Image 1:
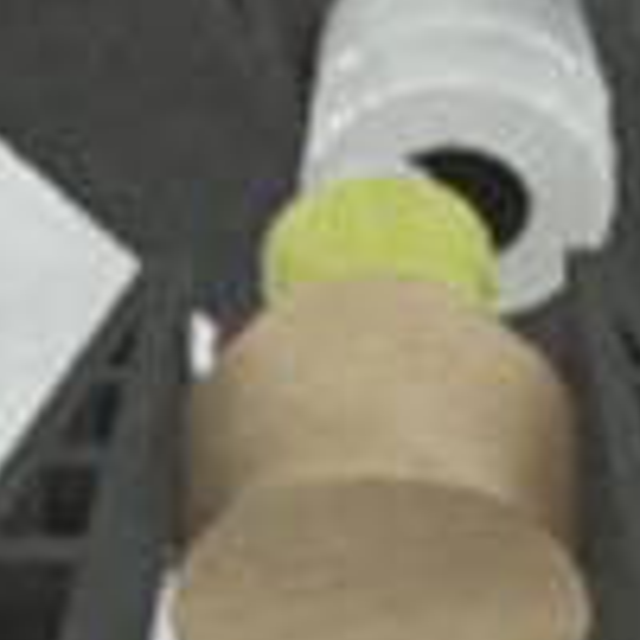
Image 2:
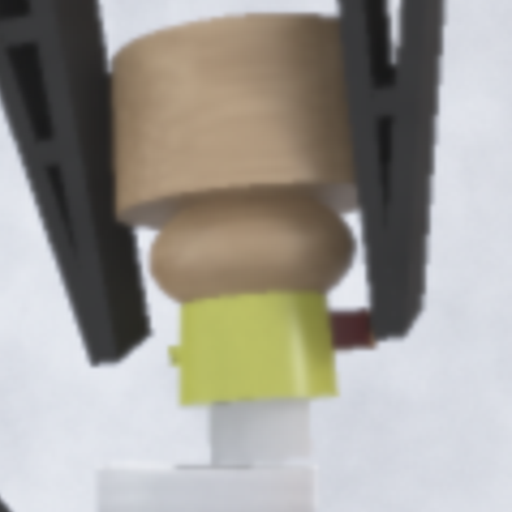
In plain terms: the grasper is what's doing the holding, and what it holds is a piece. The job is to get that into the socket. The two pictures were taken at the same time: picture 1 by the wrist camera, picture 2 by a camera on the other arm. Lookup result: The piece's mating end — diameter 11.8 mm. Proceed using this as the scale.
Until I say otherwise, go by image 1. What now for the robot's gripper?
Tilt the piece's back end 4° to the left, pivoting on its tip. Shift the piece 7 mm to the right and 1 mm toward the viewer. Then slide it straight in.
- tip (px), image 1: x=377, y=209
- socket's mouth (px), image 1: x=454, y=206
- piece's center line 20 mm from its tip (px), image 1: x=377, y=366
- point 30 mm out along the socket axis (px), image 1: x=438, y=452
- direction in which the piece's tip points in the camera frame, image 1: [0.06, -0.68, 0.73]
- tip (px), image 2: x=261, y=461
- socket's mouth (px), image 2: x=206, y=465
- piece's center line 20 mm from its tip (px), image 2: x=252, y=289
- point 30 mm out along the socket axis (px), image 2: x=209, y=207
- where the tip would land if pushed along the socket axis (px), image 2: x=260, y=465
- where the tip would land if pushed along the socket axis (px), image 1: x=377, y=206

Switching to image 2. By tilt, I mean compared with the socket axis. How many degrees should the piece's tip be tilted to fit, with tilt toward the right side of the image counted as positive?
-4°

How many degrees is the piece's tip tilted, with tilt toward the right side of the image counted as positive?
4°
